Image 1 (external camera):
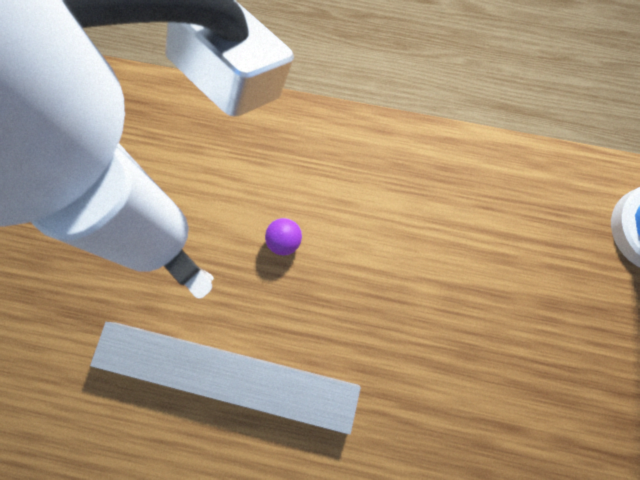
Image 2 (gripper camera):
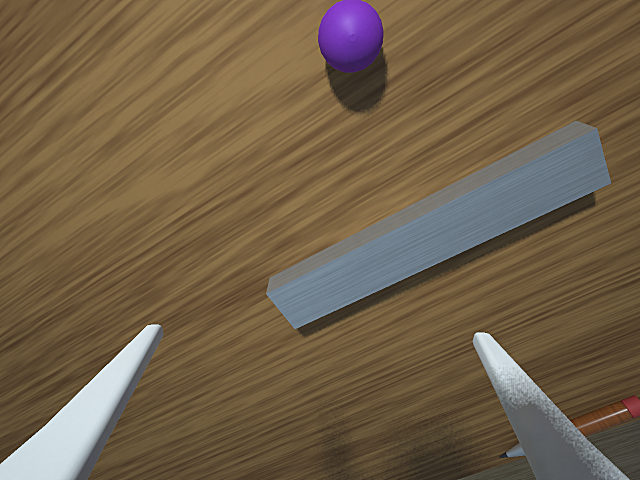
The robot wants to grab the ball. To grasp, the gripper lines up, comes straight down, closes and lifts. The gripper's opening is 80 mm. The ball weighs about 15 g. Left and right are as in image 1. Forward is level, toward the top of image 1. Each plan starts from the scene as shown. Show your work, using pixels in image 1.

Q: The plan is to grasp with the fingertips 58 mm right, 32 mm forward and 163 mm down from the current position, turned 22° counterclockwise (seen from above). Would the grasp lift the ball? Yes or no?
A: Open fingertips: (247, 223) and (322, 255)
Their height above the table: 21 mm
Way in: clear.
The fingers overlap it by 15 mm from their tips.
Width at the pads: 34 mm
Once gripped, the pads press on it about 10° from head-on.
Weight: about 15 g
Center of mass: (283, 236), 2 mm horizontally from the middle of where it's gripped
The pads can hold that.
Answer: Yes

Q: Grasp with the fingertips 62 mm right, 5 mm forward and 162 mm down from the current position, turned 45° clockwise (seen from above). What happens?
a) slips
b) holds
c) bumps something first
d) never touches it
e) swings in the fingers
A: Open fingertips: (286, 309) and (289, 226)
Their height above the table: 22 mm
Way in: a finger hits the ball at (288, 223).
Answer: c

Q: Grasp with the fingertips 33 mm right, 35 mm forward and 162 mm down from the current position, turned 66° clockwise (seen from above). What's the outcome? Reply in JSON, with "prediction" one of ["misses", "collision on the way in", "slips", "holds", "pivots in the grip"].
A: Open fingertips: (241, 274) and (274, 200)
Their height above the table: 22 mm
Way in: clear.
Between the pads: nothing. They close 2 mm to the side of it.
Answer: {"prediction": "misses"}
